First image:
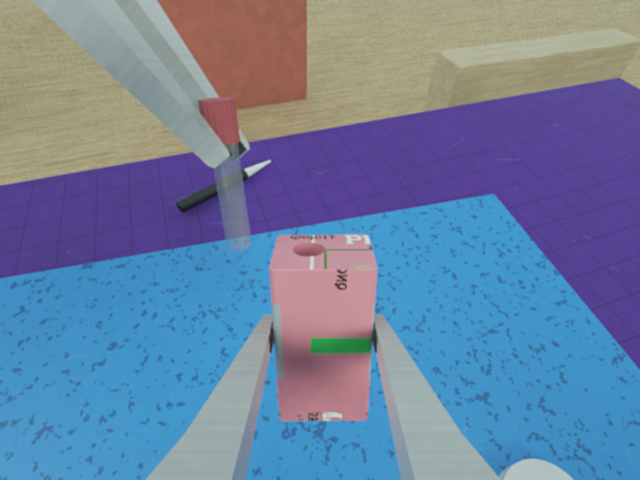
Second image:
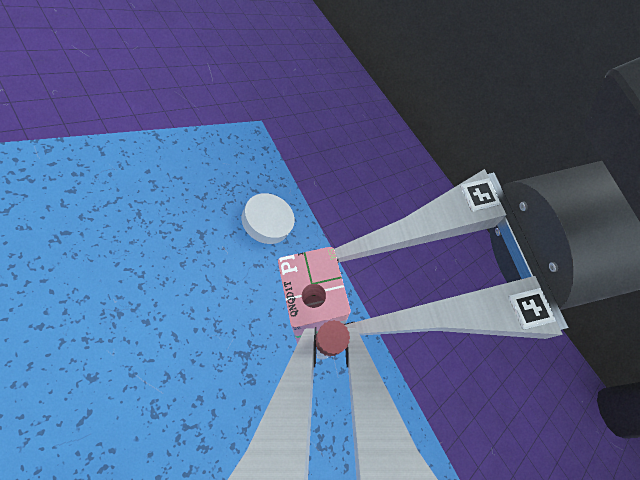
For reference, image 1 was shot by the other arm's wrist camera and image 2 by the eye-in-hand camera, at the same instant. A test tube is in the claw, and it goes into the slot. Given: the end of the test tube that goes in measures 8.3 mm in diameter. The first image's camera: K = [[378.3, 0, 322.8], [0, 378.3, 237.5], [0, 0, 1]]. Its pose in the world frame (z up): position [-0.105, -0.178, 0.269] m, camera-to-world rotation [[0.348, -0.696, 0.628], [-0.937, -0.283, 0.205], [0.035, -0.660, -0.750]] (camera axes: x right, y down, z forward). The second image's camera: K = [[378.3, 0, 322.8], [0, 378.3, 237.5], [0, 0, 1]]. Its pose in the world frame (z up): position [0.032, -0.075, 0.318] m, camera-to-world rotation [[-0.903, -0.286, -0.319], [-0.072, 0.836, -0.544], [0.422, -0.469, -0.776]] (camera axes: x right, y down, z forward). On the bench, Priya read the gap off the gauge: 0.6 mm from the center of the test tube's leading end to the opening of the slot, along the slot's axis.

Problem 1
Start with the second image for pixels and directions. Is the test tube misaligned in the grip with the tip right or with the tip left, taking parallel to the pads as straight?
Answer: Left

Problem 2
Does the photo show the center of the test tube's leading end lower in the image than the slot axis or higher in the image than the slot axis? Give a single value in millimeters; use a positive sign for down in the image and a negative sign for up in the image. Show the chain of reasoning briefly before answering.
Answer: Tip at (322, 349), slot at (313, 295)
Gap along the axis ≈ 0.6 mm
Pushed straight in, it lands at (322, 349)
Its miss has a component of 54.2 px down in the image
Scale that way ≈ 2.25 px/mm
Offset = 54.2 / 2.25 = 24.1 mm
So: +24.1

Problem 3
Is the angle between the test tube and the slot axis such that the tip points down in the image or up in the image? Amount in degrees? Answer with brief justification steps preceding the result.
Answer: Tip at (322, 349)
30 mm back along its center line: (328, 342)
If it were straight, that would be at (323, 340)
The difference has a component of 2.4 px down in the image
At about 2.84 px/mm, that's 2.4 / 2.84 = 0.8 mm
Its tail end leans asin(0.8 / 30) = 2° that way, so its tip points up in the image
So: Up, 2°

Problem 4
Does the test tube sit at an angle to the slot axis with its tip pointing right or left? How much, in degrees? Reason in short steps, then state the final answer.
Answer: Tip at (322, 349)
30 mm back along its center line: (328, 342)
If it were straight, that would be at (323, 340)
The difference has a component of 4.8 px right
At about 2.77 px/mm, that's 4.8 / 2.77 = 1.7 mm
Its tail end leans asin(1.7 / 30) = 3° that way, so its tip points left
So: Left, 3°

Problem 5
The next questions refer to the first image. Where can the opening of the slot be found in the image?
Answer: (309, 249)

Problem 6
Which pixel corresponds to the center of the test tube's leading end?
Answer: (239, 245)

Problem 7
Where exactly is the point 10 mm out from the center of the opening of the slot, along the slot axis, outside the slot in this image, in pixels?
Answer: (308, 222)

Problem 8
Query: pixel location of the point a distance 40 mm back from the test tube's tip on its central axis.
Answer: (221, 128)

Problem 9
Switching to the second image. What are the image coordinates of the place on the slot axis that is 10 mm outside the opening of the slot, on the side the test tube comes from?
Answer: (313, 290)

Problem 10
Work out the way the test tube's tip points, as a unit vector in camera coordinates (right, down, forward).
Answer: [-0.08, 0.36, 0.93]

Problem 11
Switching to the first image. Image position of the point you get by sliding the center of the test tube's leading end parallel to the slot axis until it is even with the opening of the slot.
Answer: (239, 247)
